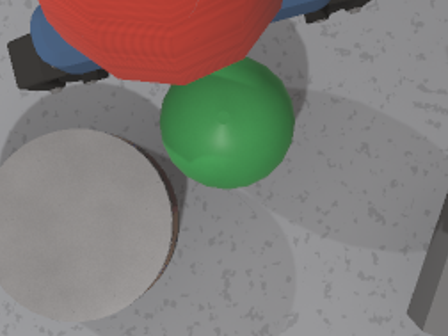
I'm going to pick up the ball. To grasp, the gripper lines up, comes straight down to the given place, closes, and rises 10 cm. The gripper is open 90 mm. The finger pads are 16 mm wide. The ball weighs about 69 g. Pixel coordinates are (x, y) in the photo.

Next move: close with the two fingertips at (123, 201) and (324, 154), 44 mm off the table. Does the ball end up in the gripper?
No.
